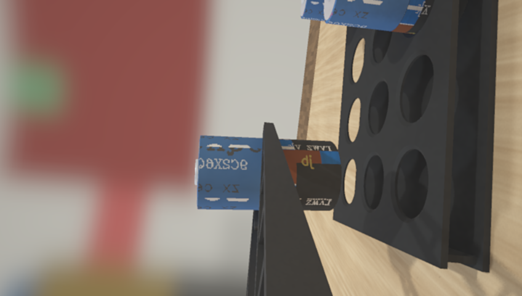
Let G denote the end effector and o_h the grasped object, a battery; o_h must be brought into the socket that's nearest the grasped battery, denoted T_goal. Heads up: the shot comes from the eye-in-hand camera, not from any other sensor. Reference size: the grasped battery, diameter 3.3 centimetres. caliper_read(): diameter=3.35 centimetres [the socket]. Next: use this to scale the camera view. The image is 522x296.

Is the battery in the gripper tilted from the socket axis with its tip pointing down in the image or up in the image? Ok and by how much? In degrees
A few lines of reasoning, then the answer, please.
Tip at [328, 175]
50 mm back along its center line: [223, 172]
If it were straight, that would be at [223, 165]
The difference has a component of 6.9 px down in the image
At about 2.18 px/mm, that's 6.9 / 2.18 = 3.2 mm
Its rear end leans asin(3.2 / 50) = 4° that way, so its tip points up in the image
Answer: 4° up

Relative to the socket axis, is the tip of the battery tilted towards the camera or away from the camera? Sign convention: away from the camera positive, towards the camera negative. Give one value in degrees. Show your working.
If it were straight, the battery would be seen about 76° from end-on
It's seen about 70° from end-on
Its rear end leans 76 - 70 = 6° towards the camera, so its tip points away from the camera
Answer: 6

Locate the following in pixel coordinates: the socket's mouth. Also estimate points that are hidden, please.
[407, 183]

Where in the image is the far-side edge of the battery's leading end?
[317, 174]

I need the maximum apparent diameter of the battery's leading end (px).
70

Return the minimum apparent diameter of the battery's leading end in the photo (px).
24

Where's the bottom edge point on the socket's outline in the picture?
[405, 218]

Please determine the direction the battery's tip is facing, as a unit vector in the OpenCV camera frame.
[0.99, 0.04, 0.16]

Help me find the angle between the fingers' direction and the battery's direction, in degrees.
83

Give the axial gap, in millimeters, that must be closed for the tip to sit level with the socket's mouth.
38.4 mm

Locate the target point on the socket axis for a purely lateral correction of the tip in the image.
[328, 175]

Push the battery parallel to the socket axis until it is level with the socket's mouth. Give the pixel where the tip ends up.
[407, 183]
